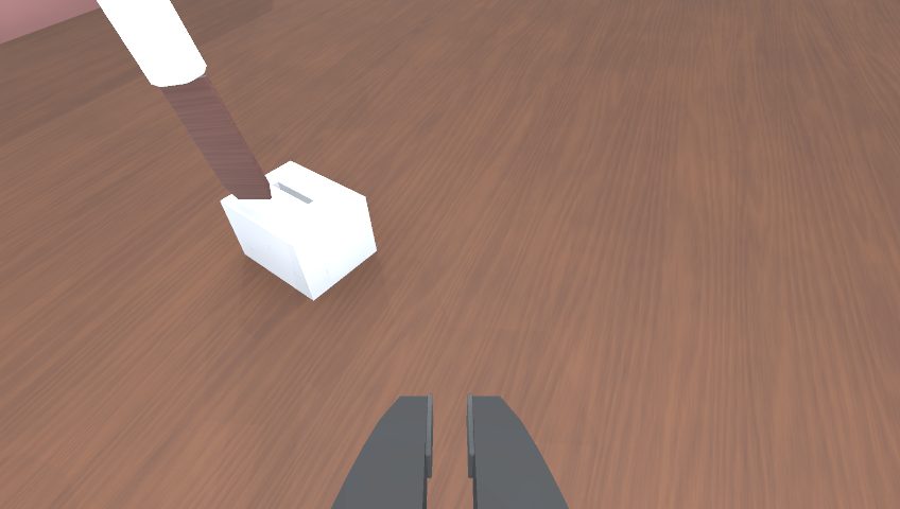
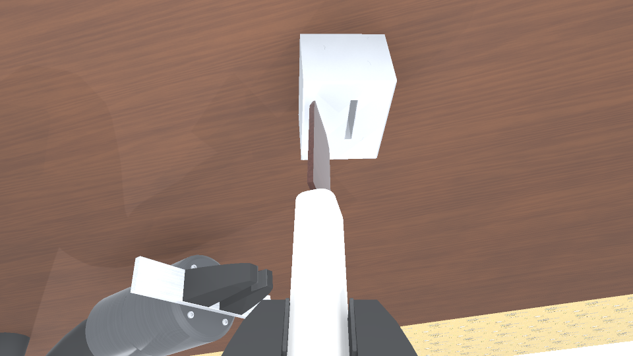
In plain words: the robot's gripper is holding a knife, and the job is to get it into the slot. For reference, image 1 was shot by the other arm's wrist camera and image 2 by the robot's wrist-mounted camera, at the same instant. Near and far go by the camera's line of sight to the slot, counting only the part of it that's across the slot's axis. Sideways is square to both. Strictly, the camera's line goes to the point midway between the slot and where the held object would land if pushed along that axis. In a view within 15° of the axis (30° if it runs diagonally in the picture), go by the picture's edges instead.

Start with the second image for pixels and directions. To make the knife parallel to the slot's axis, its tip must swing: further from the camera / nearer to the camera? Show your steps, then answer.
Tip at [319, 118]
50 mm back along its center line: [319, 193]
If it were straight, that would be at [328, 207]
The difference has a component of 13.1 px nearer to the camera
At about 1.37 px/mm, that's 13.1 / 1.37 = 9.6 mm
Its back end leans asin(9.6 / 50) = 11° that way, so its tip points further from the camera
=> nearer
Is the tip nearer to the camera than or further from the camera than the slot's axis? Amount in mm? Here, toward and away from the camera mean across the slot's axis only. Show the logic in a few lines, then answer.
The second image: tip at [319, 118], slot at [350, 121]
The first image: tip at [254, 198], slot at [292, 192]
Let g be the gap along the axis, d the offset away from the second image's camera, and s the offset to the right in the second image
s ≈ -14.7 mm
In the second image it looks -3.7 mm out along the axis: 0.73 g + 0.68 d + 0.03 s = -3.7
In the first image it looks 1.8 mm out along the axis: 0.84 g - 0.42 d + 0.33 s = 1.8
Solving: g = 3.6 mm, d = -8.6 mm
=> nearer, 8.6 mm
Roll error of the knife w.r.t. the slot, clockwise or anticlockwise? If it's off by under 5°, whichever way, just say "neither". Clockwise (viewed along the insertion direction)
anticlockwise
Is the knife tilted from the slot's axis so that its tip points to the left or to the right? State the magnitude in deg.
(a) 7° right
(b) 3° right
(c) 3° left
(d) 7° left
b
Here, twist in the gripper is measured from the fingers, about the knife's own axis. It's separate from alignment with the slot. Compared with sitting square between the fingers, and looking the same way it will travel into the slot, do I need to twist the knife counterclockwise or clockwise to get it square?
clockwise
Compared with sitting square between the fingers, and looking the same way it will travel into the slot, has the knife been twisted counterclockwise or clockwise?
counterclockwise
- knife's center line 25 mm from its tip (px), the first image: [225, 151]
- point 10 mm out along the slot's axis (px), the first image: [286, 174]
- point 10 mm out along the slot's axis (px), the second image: [353, 136]
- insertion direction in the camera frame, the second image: [-0.07, -0.81, 0.59]
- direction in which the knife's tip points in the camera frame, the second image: [0.00, -0.69, 0.73]
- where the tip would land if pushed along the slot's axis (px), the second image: [319, 113]
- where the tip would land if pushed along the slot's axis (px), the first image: [257, 204]
